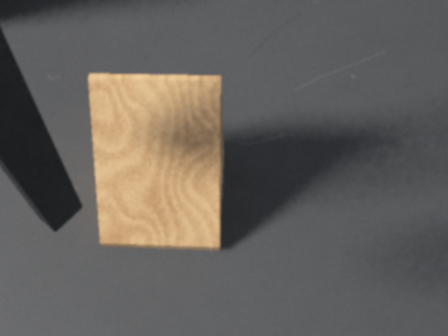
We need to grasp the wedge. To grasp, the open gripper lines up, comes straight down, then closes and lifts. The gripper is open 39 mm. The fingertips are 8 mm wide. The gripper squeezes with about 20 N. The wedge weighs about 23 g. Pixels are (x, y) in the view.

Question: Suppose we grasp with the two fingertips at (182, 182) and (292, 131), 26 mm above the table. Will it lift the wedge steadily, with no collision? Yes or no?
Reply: No
